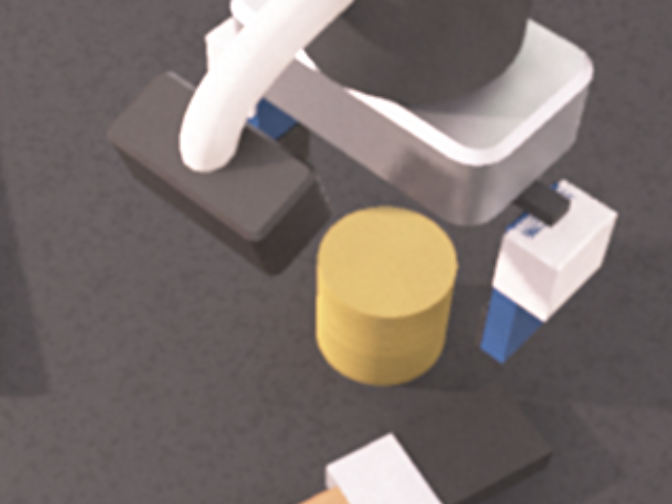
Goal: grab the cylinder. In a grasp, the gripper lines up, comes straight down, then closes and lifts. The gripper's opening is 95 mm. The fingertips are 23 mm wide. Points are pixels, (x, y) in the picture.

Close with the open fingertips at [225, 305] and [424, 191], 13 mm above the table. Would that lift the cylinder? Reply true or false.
false
